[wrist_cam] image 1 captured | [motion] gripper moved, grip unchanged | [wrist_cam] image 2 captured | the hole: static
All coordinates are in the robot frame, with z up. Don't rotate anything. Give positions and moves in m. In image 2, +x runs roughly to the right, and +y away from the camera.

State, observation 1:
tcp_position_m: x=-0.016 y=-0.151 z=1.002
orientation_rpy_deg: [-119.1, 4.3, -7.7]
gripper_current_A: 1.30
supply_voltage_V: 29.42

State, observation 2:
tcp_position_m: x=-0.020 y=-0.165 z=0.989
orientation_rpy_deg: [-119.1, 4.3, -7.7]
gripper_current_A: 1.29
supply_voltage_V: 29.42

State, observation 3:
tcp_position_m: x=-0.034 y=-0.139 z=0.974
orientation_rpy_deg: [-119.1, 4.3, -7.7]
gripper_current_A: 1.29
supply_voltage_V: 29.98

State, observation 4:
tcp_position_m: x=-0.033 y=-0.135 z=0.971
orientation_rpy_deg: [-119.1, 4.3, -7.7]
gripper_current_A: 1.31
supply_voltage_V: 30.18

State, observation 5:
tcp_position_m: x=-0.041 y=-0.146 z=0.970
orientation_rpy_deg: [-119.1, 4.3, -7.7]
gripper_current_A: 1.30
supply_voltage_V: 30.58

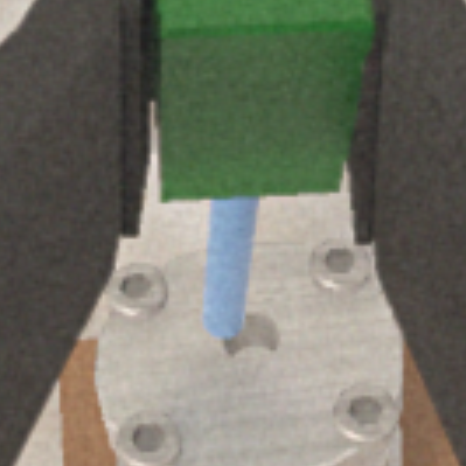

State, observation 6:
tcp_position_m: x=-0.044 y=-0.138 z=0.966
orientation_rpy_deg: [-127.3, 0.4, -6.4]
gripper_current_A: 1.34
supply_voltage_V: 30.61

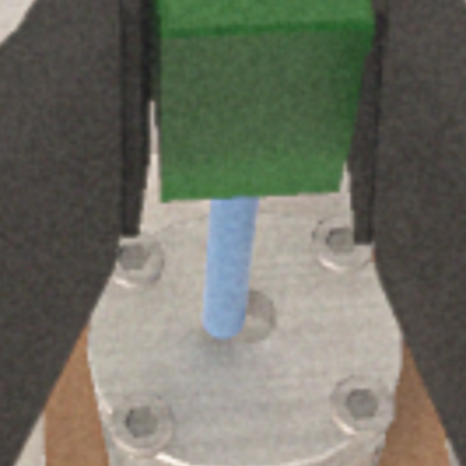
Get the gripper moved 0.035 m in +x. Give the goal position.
x=-0.009 y=-0.138 z=0.966
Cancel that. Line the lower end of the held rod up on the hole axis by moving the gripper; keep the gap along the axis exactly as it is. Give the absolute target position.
x=-0.041 y=-0.137 z=0.966
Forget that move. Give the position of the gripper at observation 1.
x=-0.016 y=-0.151 z=1.002
